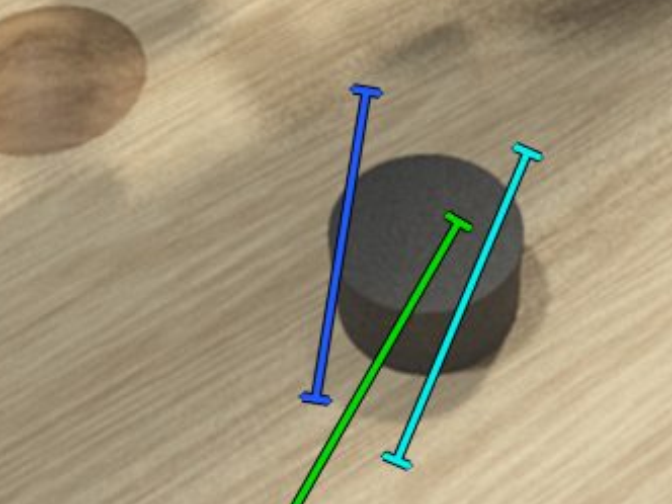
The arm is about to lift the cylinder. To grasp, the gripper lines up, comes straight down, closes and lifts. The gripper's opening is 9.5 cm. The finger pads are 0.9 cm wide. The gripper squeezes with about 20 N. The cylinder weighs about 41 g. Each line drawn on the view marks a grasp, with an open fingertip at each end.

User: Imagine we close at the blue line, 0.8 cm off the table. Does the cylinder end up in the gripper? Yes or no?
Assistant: No
